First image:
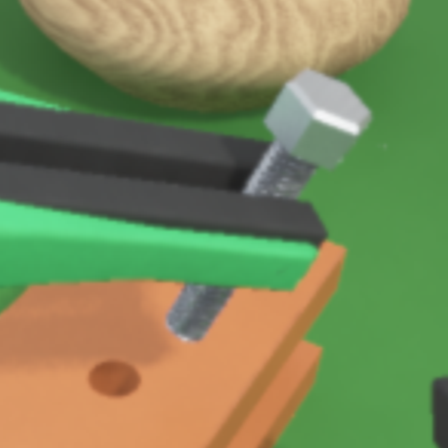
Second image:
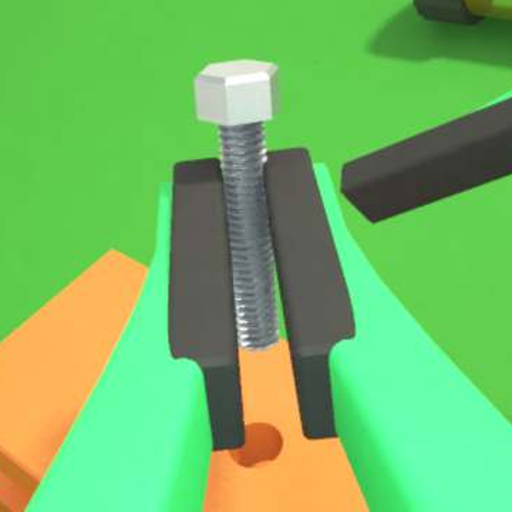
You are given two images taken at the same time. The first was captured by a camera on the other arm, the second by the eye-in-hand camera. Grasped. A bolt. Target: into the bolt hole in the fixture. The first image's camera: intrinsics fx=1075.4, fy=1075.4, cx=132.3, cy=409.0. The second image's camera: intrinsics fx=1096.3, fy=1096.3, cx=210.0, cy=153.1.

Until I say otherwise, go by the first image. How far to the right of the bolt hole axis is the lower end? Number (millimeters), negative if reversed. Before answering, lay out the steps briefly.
Lower end at [184, 327], bolt hole at [114, 378]
Gap along the axis ≈ 8.5 mm
Pushed straight in, it lands at [178, 382]
Its miss has a component of 63.7 px right
Scale that way ≈ 8.68 px/mm
Offset = 63.7 / 8.68 = 7.3 mm
=> 7.3
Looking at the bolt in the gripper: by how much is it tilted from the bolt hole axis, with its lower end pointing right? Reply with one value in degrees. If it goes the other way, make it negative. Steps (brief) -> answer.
Lower end at [184, 327]
30 mm back along its center line: [327, 105]
If it were straight, that would be at [213, 75]
The difference has a component of 117.3 px right
At about 11.1 px/mm, that's 117.3 / 11.1 = 10.6 mm
Its back end leans asin(10.6 / 30) = 21° that way, so its lower end points left
=> -21
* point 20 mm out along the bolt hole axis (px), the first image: [122, 237]
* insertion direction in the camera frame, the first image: [-0.05, 0.70, 0.71]
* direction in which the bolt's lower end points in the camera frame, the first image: [-0.40, 0.62, 0.67]
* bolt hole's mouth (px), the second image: [255, 444]
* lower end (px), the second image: [257, 341]
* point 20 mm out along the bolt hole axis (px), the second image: [219, 319]
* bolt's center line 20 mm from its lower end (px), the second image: [244, 170]
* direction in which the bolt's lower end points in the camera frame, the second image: [0.08, 0.95, 0.31]
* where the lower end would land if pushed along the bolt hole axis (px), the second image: [270, 392]
